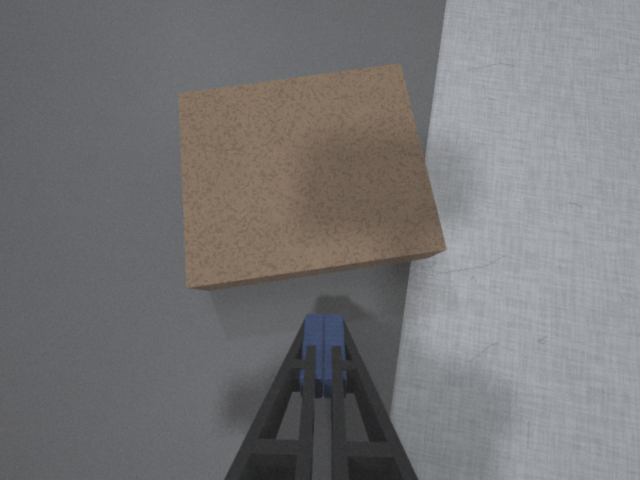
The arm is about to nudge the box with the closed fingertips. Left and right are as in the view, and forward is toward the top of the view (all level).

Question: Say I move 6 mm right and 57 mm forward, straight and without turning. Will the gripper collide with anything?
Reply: Yes.
